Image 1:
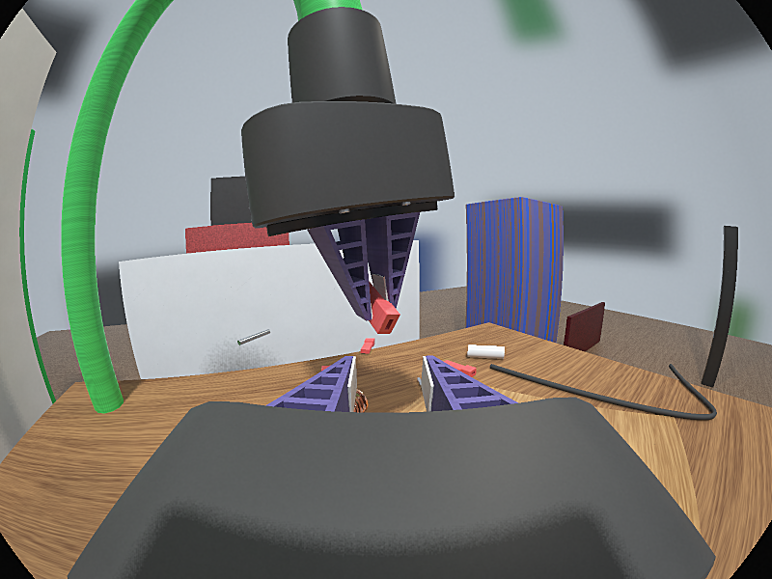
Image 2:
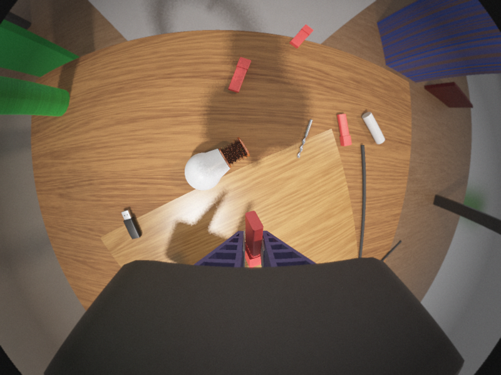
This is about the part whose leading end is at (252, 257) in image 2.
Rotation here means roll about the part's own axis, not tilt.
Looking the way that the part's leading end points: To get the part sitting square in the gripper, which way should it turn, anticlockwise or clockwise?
clockwise
